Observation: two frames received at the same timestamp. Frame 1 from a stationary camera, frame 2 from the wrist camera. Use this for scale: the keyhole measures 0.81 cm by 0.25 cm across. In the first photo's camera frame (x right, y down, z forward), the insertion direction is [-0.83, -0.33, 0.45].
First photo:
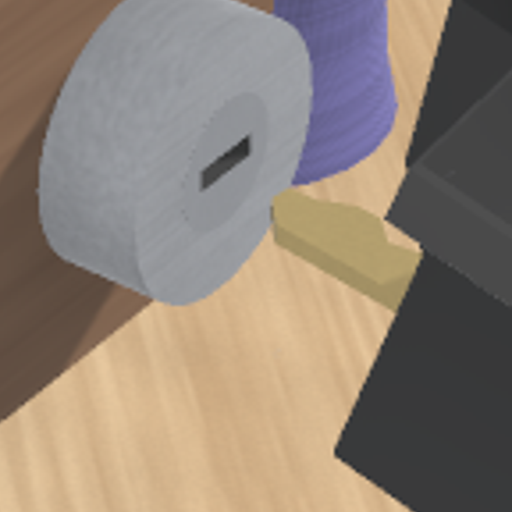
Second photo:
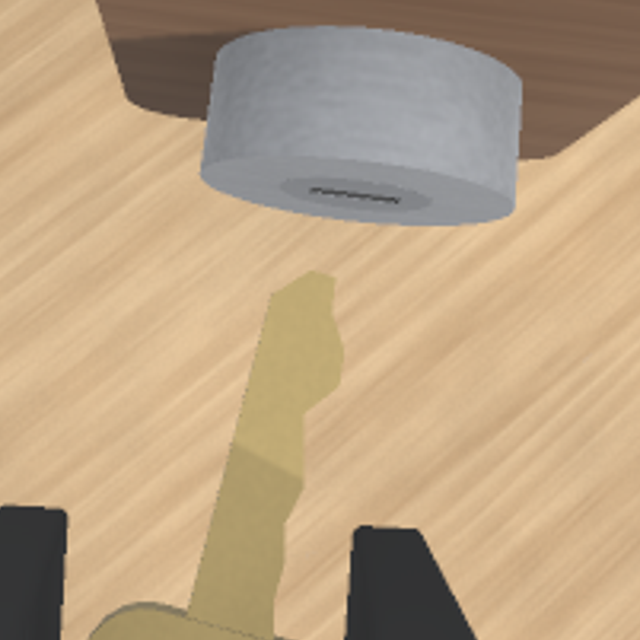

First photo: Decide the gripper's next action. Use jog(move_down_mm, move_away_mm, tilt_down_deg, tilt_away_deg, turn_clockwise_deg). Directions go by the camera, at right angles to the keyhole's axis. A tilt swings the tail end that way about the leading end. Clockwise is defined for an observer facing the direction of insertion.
jog(-1.5, 1.6, -6, 6, 0)
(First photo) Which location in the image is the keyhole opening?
(226, 162)
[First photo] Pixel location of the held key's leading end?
(279, 202)
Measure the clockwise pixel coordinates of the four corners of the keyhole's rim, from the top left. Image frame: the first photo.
(201, 171), (251, 131), (250, 153), (200, 193)
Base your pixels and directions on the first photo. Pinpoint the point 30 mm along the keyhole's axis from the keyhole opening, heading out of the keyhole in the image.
(501, 278)
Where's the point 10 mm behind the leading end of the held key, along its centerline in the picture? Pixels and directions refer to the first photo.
(361, 249)
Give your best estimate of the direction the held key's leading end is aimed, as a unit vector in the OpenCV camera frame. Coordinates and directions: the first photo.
[-0.74, -0.40, 0.54]
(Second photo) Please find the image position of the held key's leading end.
(322, 274)
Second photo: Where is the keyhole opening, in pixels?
(354, 195)
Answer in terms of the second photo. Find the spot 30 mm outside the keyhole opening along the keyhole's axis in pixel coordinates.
(318, 548)
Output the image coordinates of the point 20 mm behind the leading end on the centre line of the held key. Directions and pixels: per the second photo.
(263, 506)
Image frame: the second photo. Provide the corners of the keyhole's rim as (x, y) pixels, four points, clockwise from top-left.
(311, 186), (401, 198), (397, 203), (309, 191)
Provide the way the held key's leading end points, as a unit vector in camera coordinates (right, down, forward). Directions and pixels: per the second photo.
[0.26, -0.93, 0.25]
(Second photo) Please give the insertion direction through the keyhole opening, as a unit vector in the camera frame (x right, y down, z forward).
[0.12, -0.96, 0.27]
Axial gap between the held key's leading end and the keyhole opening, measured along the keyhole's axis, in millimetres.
7.5 mm
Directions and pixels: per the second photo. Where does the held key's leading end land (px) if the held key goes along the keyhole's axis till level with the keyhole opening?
(331, 192)
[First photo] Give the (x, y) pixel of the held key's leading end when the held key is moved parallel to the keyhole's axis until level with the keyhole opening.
(212, 173)
